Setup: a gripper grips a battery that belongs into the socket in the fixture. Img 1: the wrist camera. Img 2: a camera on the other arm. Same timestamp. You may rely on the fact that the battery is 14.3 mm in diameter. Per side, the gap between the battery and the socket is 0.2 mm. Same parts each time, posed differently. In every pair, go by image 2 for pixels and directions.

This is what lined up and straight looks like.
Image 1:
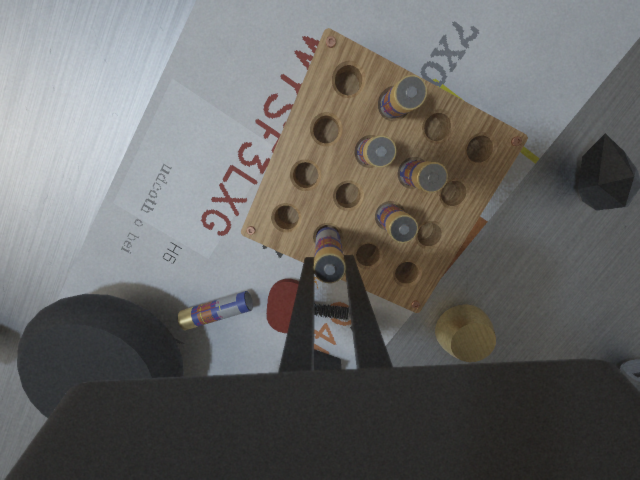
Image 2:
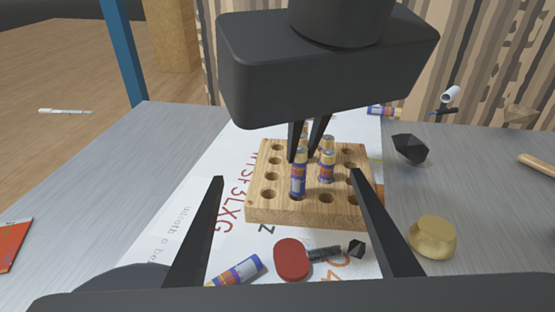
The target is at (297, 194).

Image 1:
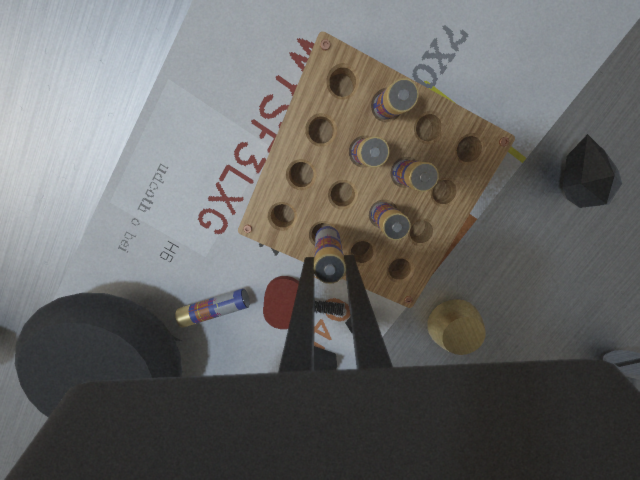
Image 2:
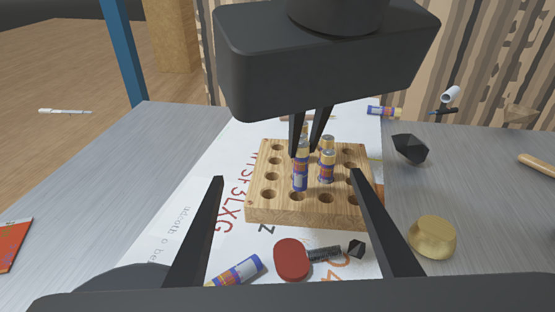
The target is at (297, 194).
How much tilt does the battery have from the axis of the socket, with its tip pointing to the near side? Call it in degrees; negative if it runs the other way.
-1

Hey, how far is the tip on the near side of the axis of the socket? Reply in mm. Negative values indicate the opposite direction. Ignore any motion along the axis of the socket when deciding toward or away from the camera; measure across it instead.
-2

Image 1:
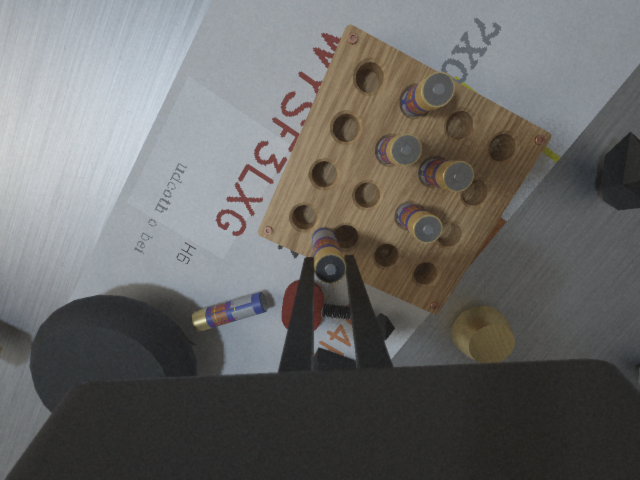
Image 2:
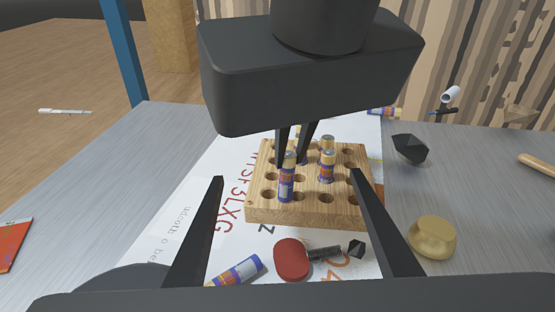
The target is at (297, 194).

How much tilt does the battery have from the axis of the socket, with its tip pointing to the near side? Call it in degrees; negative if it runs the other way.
1

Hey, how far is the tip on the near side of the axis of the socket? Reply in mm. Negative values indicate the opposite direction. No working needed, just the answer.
6
